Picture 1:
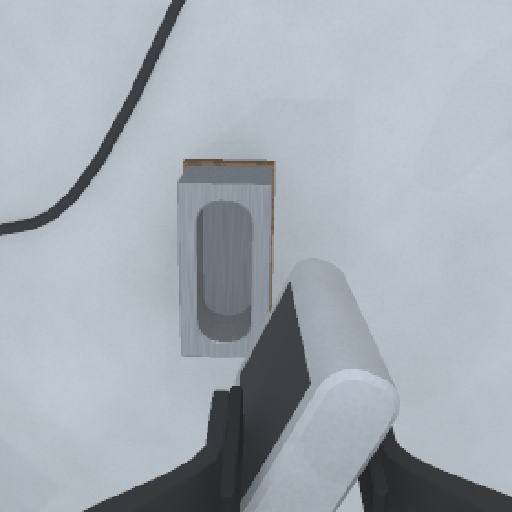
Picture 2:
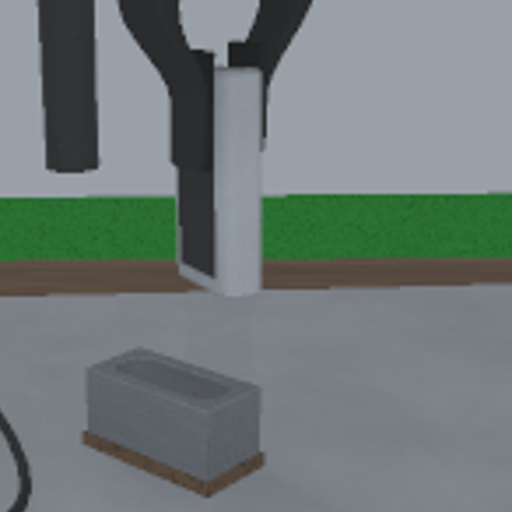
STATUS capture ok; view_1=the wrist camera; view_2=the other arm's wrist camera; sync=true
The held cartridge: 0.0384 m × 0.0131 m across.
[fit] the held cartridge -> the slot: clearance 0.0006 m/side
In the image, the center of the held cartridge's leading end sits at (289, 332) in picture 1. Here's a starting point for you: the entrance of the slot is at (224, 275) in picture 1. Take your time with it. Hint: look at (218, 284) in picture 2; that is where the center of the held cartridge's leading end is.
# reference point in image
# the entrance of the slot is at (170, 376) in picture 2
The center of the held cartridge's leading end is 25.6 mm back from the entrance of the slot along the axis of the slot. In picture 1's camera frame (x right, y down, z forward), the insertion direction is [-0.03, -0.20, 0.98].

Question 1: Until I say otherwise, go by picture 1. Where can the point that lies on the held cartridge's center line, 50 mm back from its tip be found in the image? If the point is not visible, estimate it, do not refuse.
(307, 445)

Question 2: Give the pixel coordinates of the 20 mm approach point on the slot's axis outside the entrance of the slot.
(219, 304)

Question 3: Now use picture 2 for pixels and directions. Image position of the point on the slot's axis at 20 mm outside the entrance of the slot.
(170, 313)

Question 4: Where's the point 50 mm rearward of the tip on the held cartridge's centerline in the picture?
(215, 107)

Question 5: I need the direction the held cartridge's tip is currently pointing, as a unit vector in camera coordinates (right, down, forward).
[0.04, 0.93, 0.37]

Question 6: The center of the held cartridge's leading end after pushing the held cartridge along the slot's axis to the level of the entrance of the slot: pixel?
(216, 364)

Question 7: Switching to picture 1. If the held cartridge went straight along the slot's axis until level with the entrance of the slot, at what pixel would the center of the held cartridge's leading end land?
(286, 291)

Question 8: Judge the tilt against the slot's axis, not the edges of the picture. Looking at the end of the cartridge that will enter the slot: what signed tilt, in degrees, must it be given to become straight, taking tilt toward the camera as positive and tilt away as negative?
3°

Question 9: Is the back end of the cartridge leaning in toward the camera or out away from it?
toward

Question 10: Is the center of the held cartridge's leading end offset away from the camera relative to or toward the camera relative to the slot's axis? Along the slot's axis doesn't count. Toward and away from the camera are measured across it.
away

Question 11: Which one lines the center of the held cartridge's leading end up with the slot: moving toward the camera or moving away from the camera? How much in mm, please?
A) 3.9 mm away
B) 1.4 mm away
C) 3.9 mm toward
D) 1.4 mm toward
C

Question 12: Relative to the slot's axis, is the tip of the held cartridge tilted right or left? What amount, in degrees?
left, 1°

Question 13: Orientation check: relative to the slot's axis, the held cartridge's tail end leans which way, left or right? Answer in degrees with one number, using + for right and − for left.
1

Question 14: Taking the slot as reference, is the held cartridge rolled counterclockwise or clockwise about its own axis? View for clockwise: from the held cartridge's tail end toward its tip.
clockwise

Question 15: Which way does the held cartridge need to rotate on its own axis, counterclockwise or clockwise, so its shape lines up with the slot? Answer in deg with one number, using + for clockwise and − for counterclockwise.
-25

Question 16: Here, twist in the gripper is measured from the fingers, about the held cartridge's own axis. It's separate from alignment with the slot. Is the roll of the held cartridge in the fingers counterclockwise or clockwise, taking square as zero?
clockwise

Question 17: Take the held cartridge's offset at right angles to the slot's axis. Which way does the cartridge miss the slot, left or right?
right

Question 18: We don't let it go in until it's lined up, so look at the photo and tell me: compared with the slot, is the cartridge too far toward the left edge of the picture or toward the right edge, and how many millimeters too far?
Toward the right edge, 16.5 mm

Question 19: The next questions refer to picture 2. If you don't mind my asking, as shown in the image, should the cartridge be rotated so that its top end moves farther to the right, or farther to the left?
Its top end should move 2° farther to the right.
